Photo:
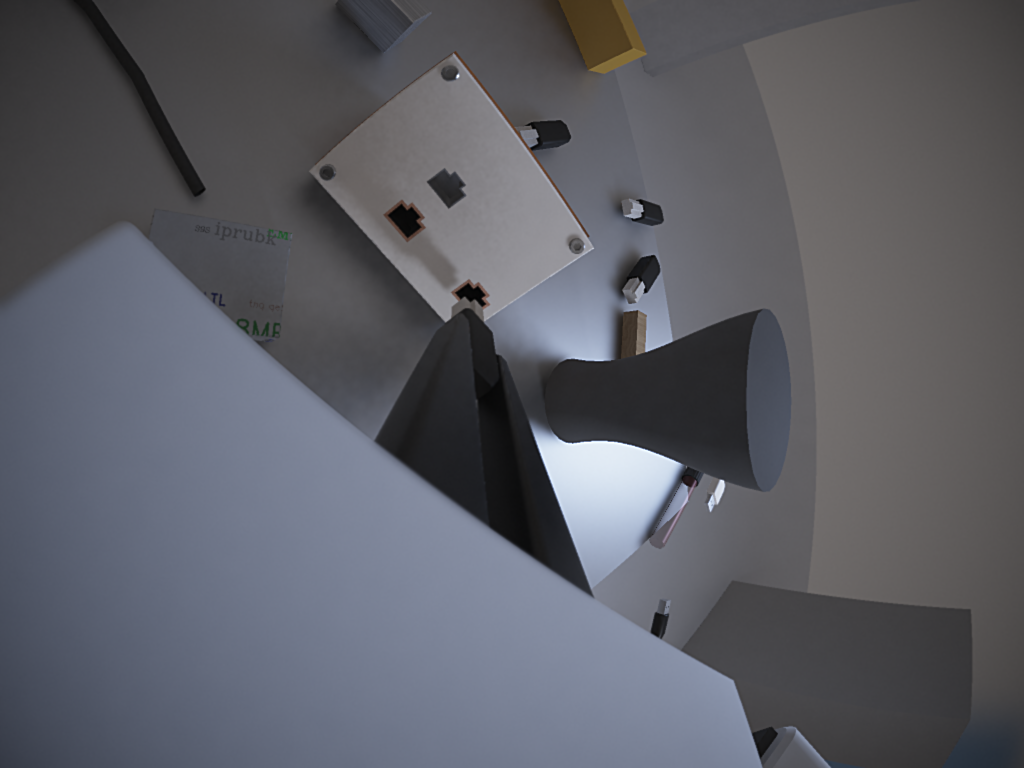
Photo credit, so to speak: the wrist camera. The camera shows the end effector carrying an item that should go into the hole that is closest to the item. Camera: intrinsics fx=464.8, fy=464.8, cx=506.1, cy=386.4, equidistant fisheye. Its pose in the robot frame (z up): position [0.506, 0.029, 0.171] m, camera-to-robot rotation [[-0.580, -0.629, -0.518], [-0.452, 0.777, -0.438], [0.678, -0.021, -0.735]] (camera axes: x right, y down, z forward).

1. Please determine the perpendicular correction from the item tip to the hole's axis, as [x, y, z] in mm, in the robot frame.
[-0.1, -1.2, 1.3]
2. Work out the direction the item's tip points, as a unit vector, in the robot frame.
[-0.01, -0.76, -0.65]
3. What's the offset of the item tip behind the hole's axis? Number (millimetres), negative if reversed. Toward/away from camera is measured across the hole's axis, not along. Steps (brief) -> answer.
Tip at (467, 311), hole at (470, 298)
Gap along the axis ≈ 10.5 mm
Pushed straight in, it lands at (467, 300)
Its miss has a component of 2.2 px away from the viewer
Scale that way ≈ 2.24 px/mm
Offset = 2.2 / 2.24 = 1.0 mm
Answer: 1.0
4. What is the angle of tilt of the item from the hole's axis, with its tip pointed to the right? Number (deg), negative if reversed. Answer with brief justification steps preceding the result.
Tip at (467, 311)
10 mm back along its center line: (468, 323)
If it were straight, that would be at (468, 323)
The difference has a component of 0.0 px to the right
At about 2.72 px/mm, that's 0.0 / 2.72 = 0.0 mm
Its tail end leans asin(0.0 / 10) = 0° that way
Answer: 0
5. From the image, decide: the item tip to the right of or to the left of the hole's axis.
left
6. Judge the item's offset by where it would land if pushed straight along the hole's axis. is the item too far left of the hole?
yes
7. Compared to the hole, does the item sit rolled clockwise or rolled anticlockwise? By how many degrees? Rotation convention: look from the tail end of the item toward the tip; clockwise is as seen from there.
anticlockwise, 2°
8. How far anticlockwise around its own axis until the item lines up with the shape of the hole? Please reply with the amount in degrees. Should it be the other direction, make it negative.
-2
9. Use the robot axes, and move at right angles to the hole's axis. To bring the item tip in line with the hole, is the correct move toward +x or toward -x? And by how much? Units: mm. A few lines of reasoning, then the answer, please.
Move to the right ≈ 1.5 mm, along [-0.58, -0.53, 0.62]
Move away from the viewer ≈ -1.0 mm, along [-0.82, 0.38, -0.43]
x: 1.5 × -0.58 + -1.0 × -0.82 = 0.0 mm
Answer: 0.0 mm
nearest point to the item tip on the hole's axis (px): (471, 309)
